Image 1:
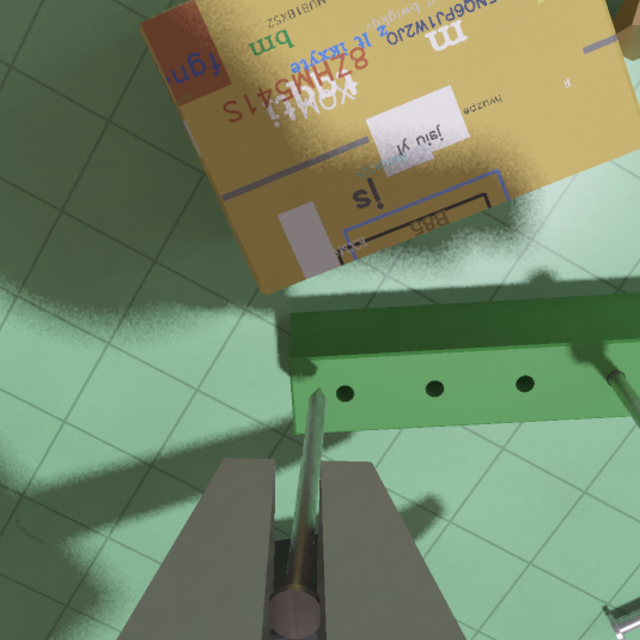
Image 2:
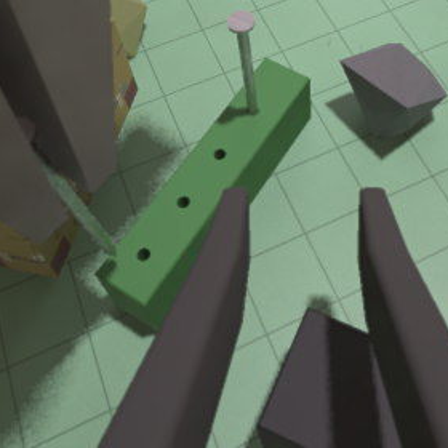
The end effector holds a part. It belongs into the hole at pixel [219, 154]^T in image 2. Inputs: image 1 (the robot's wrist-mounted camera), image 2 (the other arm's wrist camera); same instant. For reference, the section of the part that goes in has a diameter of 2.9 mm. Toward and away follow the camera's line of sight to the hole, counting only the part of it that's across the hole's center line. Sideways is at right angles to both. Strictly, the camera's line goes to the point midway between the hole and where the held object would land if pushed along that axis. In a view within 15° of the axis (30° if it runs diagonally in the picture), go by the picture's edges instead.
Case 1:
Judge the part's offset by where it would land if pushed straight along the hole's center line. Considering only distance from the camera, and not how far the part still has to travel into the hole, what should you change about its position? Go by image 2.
Move it farther from the camera
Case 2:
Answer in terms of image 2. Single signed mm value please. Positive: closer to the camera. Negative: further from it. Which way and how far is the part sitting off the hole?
17.6
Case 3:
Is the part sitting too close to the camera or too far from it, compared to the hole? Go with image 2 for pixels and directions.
Too close
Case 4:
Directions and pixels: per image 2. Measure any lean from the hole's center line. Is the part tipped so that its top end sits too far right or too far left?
left
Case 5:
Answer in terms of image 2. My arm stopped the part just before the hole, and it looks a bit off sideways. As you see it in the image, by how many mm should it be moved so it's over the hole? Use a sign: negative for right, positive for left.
-31.5 mm
